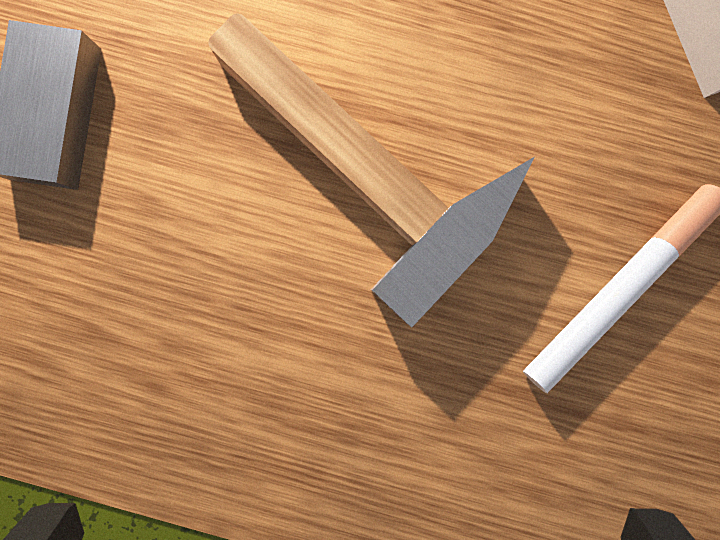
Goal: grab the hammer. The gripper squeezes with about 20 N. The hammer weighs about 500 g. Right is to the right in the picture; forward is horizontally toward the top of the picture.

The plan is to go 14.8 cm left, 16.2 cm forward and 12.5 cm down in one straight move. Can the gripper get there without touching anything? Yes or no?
Yes
